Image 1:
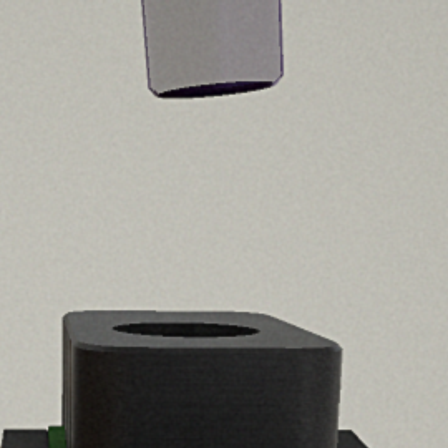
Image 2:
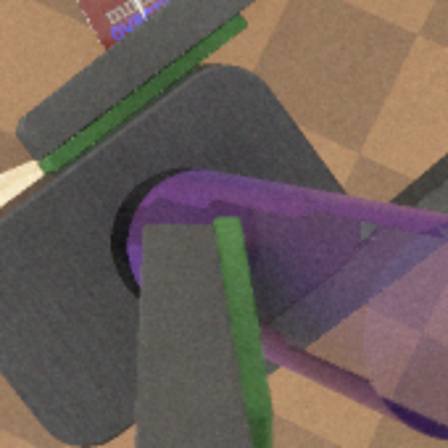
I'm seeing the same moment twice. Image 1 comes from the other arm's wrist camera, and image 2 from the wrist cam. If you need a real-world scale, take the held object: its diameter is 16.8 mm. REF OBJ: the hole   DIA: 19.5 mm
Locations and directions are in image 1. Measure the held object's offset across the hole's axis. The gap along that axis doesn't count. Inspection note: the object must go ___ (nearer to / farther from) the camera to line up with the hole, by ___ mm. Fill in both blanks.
Farther from, 1.3 mm
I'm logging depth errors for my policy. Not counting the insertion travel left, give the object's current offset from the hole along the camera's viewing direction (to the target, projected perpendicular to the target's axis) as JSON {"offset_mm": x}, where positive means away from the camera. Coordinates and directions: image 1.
{"offset_mm": -1.3}
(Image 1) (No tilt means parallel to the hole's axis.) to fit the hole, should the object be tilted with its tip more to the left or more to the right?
left
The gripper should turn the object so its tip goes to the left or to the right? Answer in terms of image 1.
So the tip goes to the left.
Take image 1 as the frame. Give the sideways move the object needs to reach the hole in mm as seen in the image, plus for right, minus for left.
-2.8 mm
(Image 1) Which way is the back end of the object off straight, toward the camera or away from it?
Toward the camera, by 12°.
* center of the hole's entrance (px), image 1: (185,329)
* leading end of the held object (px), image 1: (215,89)
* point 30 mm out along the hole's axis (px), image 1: (193,91)
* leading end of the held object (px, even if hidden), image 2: (197,243)
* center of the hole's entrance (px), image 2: (185,241)
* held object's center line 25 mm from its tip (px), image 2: (269,266)
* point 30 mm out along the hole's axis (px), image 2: (198,270)
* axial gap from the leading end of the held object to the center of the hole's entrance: 30.1 mm
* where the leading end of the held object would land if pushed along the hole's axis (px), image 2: (184,218)
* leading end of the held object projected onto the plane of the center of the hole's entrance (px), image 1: (207,330)
